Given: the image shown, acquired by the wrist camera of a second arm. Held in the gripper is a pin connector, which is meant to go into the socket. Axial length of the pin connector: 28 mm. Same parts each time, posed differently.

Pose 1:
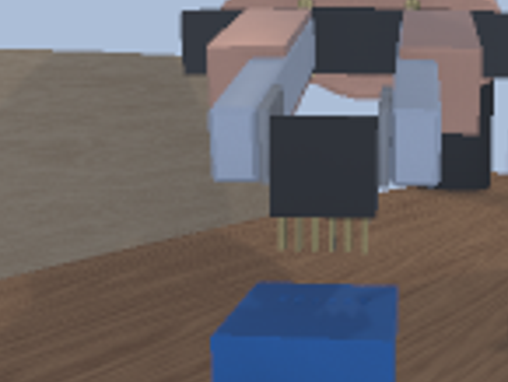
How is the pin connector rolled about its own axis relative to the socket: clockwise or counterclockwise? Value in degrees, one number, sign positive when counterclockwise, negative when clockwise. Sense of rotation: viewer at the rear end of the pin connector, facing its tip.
0

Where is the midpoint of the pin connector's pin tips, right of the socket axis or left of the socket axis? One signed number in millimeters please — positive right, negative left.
0.0
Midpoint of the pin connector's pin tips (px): (323, 250)
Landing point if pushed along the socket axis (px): (323, 300)
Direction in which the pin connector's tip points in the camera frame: [-0.02, 0.97, 0.24]

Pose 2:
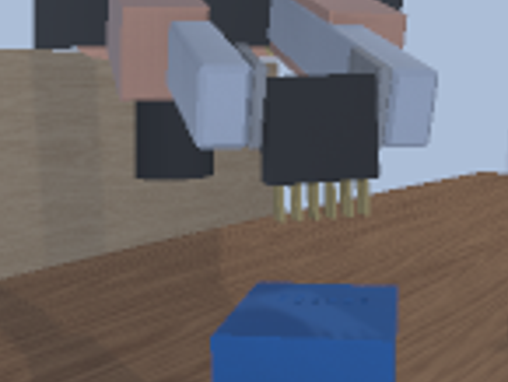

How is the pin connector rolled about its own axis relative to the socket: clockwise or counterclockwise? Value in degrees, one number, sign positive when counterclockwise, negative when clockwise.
+23

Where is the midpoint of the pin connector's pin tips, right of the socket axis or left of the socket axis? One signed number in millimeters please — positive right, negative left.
-0.3
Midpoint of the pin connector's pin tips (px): (322, 218)
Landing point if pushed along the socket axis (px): (321, 310)
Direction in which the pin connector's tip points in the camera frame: [0.04, 0.97, 0.24]

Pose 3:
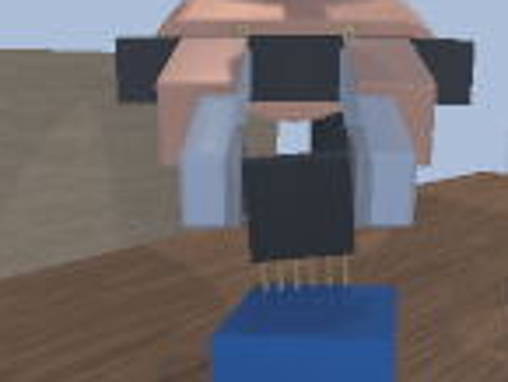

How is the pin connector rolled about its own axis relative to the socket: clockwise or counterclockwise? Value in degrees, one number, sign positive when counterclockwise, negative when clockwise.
+9

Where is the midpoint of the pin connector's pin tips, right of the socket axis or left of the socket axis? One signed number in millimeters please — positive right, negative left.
-3.9
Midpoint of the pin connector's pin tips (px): (305, 284)
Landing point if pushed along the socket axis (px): (305, 296)
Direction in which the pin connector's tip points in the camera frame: [0.05, 0.91, 0.41]

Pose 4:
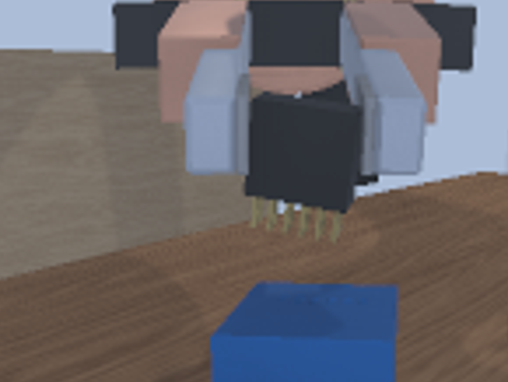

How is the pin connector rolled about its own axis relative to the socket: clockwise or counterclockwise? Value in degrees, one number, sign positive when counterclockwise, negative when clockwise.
-7

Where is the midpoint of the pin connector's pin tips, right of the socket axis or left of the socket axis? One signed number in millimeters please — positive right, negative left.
-6.0
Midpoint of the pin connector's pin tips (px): (295, 231)
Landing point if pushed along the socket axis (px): (295, 297)
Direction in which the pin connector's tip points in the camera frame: [-0.12, 0.88, 0.45]

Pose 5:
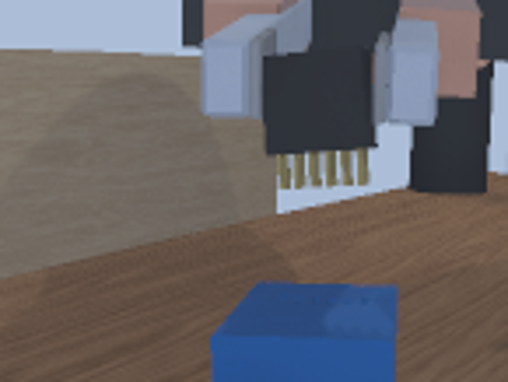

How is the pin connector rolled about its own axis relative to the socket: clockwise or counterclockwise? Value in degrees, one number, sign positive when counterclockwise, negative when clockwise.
-13

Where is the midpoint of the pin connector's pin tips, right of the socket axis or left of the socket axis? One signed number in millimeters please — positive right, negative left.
-0.1
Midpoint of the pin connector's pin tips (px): (323, 187)
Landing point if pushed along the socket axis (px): (322, 300)
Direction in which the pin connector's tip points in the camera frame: [0.06, 0.98, 0.18]

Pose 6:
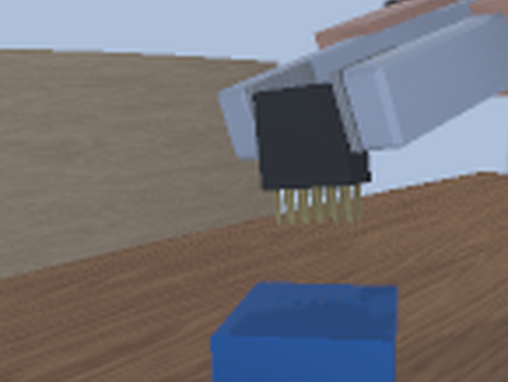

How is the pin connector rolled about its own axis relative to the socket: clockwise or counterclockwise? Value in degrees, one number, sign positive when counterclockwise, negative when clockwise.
-27

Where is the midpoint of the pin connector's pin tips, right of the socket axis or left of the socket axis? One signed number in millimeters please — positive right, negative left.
-1.0
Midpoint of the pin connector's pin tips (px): (319, 222)
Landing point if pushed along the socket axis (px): (318, 302)
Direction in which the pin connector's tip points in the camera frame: [0.09, 0.97, 0.21]

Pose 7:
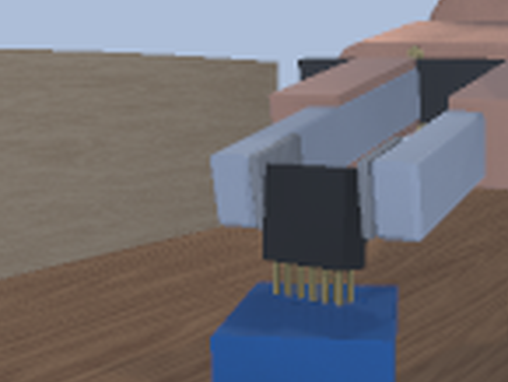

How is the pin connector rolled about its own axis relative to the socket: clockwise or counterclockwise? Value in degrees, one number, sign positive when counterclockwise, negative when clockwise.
-34

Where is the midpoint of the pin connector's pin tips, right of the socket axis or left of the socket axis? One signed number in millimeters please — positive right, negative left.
-2.4
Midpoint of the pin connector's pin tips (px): (312, 298)
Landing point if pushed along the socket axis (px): (312, 300)
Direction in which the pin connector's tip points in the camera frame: [-0.04, 0.98, 0.20]
